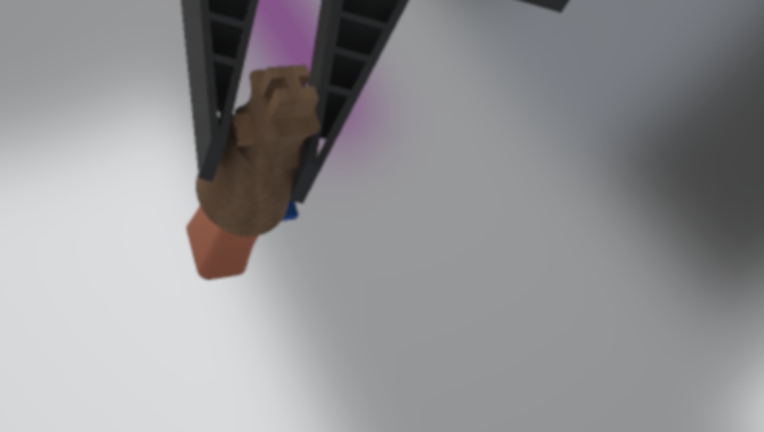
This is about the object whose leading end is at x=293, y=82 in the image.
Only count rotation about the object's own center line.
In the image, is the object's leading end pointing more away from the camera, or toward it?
toward
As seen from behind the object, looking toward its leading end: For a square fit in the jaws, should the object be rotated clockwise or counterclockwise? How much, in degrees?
counterclockwise, 24.9°
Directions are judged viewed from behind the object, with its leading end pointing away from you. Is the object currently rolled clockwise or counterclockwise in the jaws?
clockwise
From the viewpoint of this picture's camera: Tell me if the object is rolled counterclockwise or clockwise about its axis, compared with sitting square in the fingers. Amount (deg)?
counterclockwise, 24.9°
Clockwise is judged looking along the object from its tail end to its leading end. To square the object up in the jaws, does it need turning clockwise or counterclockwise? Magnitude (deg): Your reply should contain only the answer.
counterclockwise, 24.9°
